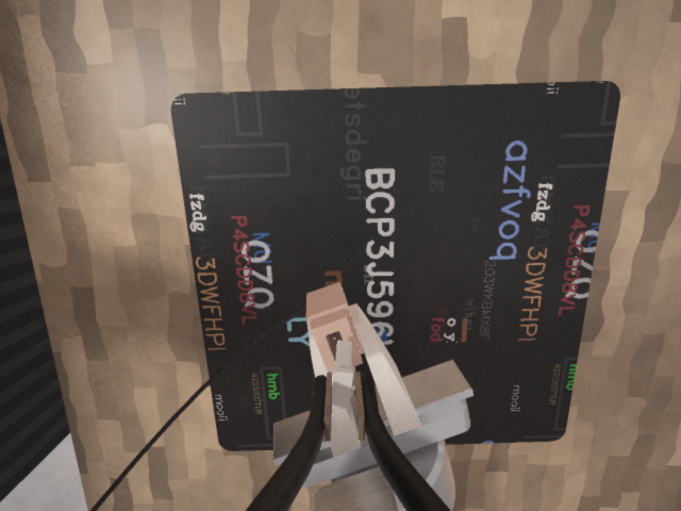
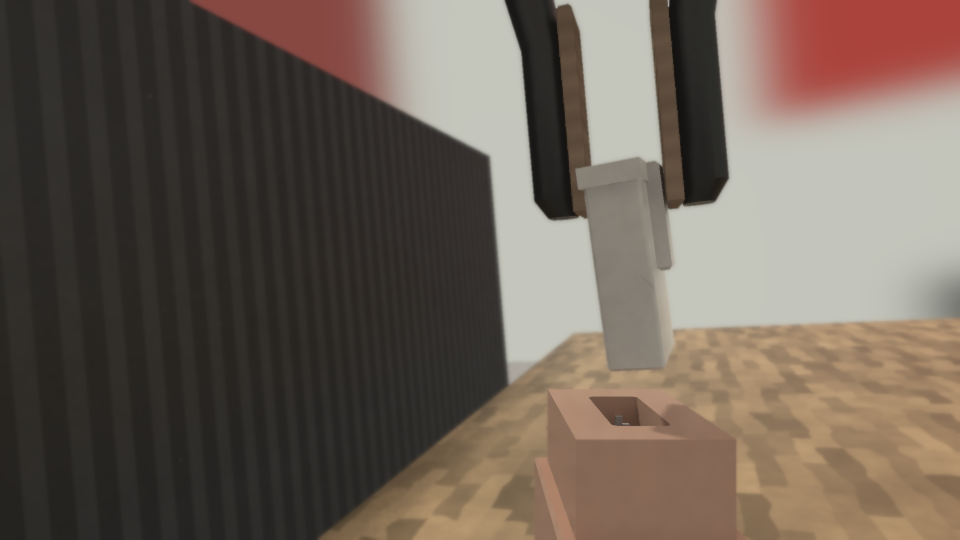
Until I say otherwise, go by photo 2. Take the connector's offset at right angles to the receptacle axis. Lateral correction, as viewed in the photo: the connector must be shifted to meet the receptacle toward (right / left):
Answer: Left
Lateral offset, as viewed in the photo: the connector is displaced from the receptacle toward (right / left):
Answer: Right
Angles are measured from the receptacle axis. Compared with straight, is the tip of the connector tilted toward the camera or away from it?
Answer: The tip is tilted 3° away from the camera.
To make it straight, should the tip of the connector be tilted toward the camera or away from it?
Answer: The tip should be tilted 3° toward the camera.
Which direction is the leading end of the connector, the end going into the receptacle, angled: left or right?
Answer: right
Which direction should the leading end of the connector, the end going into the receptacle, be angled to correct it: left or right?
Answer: left
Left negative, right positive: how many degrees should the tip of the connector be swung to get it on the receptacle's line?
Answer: -7°
